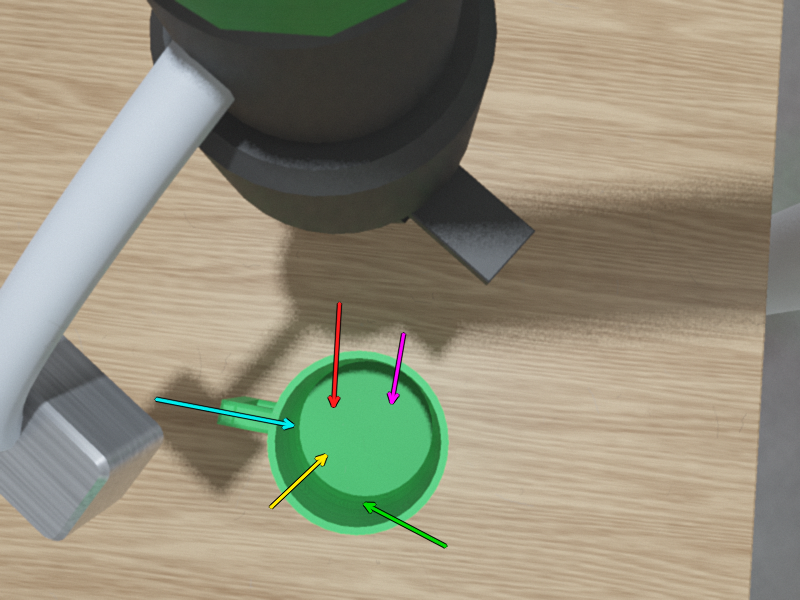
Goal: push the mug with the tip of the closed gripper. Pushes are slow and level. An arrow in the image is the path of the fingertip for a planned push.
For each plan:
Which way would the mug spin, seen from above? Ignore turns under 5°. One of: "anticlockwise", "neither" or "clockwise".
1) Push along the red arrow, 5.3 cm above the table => anticlockwise
